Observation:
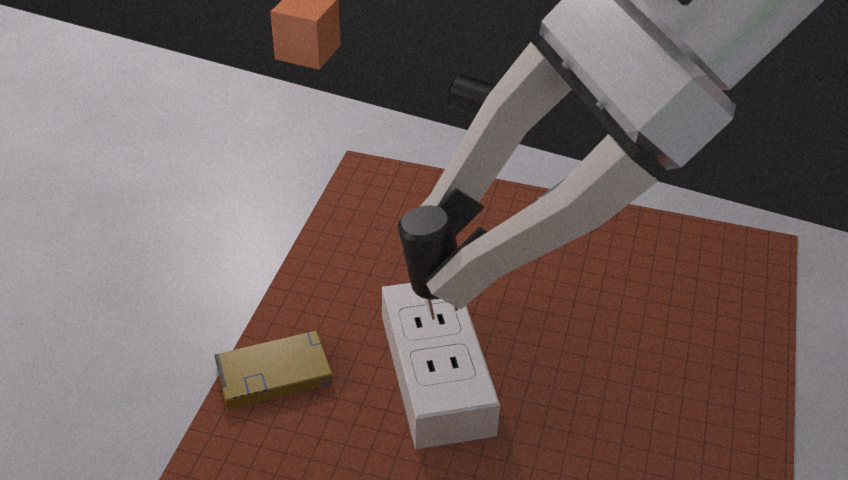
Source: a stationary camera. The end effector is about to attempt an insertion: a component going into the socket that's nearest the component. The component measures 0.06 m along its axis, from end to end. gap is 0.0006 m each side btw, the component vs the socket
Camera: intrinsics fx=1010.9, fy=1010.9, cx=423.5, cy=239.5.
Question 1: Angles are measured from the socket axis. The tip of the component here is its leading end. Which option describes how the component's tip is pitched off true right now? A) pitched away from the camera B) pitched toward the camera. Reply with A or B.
B

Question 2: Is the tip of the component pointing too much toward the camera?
Yes

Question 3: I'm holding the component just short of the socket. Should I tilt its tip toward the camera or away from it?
Away from the camera.

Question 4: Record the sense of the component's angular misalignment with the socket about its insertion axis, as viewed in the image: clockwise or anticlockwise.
anticlockwise

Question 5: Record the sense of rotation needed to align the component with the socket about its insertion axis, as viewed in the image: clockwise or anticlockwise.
clockwise

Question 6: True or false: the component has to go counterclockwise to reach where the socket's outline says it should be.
False.

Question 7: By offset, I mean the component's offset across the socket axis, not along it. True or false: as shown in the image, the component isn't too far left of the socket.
False

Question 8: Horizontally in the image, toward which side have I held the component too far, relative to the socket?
The left.

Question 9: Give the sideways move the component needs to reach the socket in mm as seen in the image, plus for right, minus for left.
+0.8 mm

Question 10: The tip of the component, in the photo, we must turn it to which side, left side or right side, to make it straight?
left

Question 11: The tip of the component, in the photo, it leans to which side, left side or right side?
right
